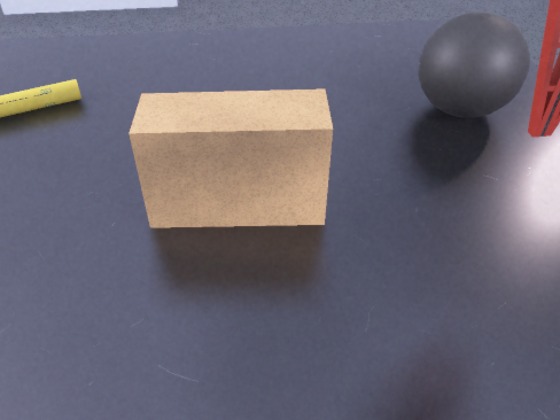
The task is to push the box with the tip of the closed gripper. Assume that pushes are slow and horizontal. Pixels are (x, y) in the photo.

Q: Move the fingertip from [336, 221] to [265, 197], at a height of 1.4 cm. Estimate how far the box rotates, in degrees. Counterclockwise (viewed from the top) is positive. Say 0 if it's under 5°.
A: 6
